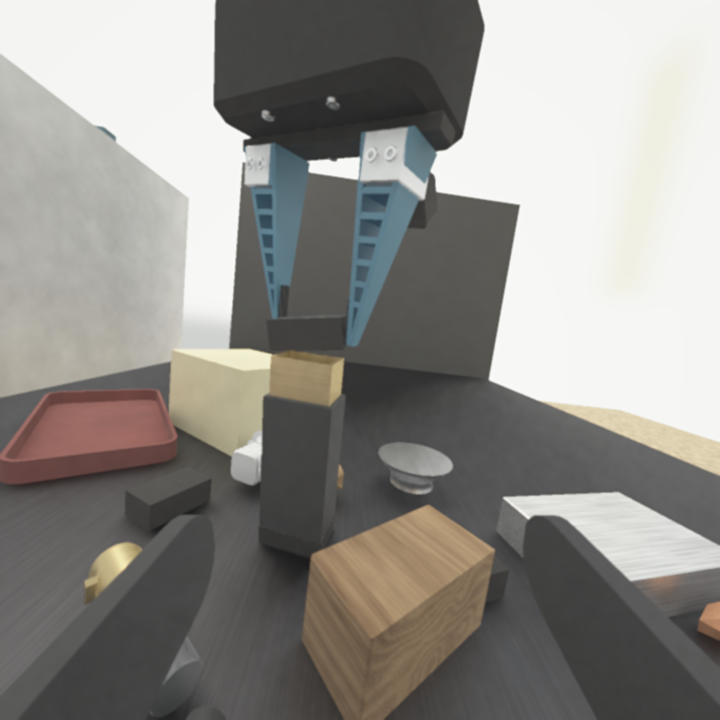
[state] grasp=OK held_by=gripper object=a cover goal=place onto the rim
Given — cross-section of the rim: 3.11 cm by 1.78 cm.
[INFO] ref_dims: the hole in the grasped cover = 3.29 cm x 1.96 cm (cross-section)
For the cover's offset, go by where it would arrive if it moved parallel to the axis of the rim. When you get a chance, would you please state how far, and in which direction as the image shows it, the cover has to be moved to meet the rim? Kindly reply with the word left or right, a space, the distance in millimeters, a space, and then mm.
left 2.2 mm

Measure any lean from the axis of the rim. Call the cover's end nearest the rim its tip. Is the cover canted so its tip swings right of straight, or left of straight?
Right

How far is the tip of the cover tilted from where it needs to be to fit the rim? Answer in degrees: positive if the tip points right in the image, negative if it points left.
+8°

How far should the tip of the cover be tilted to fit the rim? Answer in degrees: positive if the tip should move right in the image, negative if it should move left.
-8°

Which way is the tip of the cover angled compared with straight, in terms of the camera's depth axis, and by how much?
Toward the camera, 3°

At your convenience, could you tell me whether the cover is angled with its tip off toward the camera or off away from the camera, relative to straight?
Toward

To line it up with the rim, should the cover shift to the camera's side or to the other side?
the camera's side

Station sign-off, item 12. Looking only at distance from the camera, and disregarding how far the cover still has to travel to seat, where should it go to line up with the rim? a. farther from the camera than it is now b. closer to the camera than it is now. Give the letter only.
b
